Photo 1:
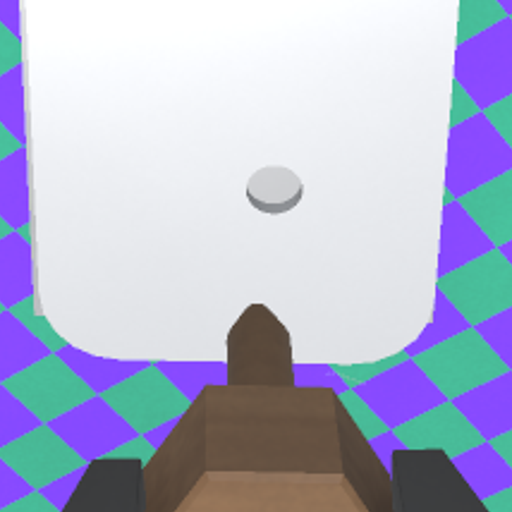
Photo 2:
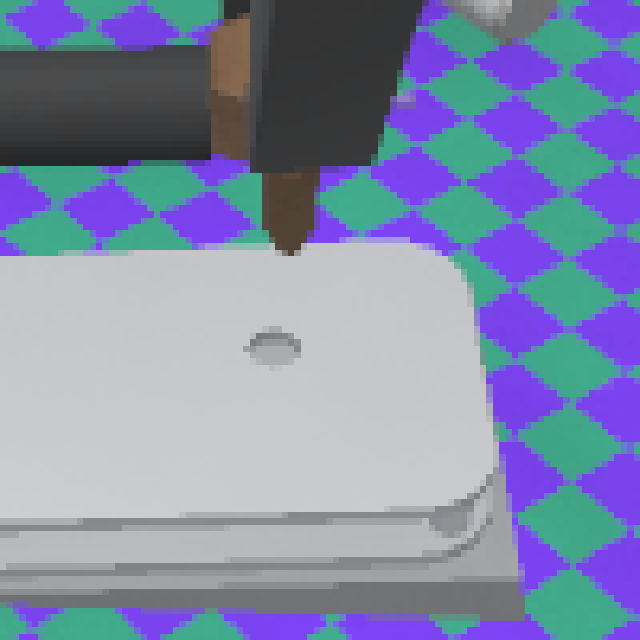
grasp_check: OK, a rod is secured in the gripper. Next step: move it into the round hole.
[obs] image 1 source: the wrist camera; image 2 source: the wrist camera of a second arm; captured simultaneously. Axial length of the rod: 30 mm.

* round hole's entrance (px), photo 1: (274, 189)
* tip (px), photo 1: (257, 314)
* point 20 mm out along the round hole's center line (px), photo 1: (284, 303)
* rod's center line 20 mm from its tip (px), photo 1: (266, 467)
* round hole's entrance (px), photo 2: (274, 348)
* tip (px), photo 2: (289, 247)
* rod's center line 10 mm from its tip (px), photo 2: (290, 185)
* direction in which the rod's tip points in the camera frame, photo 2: [0.12, 0.69, 0.72]
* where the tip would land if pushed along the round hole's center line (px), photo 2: (286, 363)
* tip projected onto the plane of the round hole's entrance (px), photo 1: (250, 198)

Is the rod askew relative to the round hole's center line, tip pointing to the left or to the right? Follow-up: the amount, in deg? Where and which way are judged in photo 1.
0°

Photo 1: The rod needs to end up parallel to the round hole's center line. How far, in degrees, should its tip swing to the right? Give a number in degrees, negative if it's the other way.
0

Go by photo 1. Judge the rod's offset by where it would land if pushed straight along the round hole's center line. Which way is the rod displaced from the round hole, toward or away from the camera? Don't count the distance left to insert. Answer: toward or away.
away

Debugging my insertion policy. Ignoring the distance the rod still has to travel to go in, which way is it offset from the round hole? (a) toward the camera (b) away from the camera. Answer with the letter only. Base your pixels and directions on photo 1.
b

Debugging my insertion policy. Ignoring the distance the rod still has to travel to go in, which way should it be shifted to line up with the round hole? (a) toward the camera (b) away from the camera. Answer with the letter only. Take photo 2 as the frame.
b

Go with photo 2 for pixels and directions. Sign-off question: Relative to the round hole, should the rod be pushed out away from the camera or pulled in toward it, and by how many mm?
Out away from the camera, 2.8 mm
